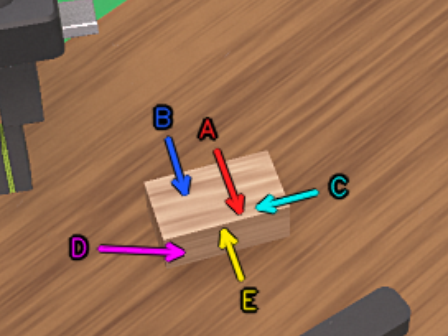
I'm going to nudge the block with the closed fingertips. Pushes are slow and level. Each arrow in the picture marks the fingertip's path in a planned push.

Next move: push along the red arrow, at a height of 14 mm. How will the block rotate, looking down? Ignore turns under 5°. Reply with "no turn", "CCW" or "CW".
CW
